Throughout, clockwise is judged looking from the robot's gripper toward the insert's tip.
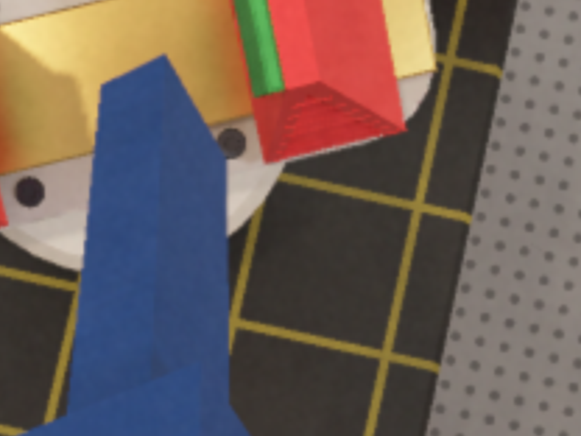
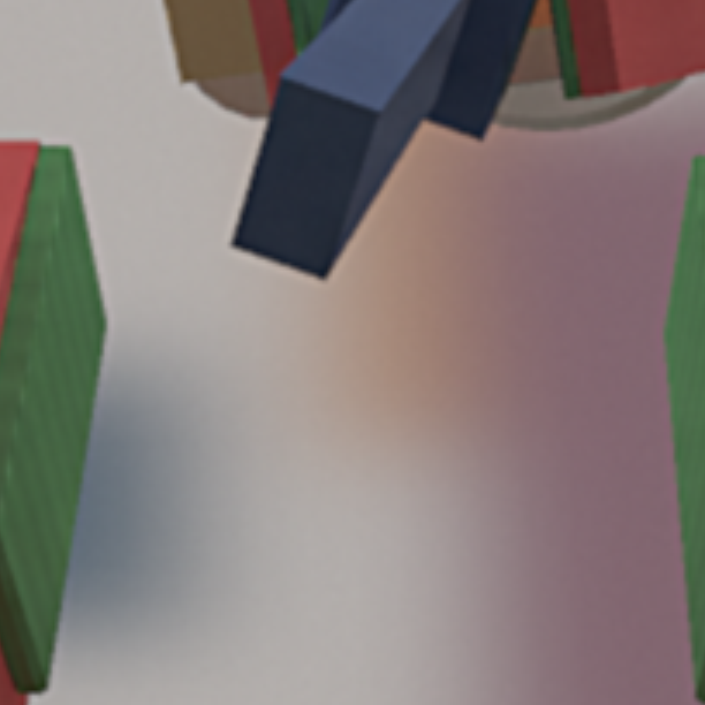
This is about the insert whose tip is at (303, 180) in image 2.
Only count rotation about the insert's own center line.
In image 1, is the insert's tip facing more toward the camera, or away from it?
Away
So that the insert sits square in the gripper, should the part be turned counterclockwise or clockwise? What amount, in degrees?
28° clockwise
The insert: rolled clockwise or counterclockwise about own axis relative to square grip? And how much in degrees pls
28° counterclockwise
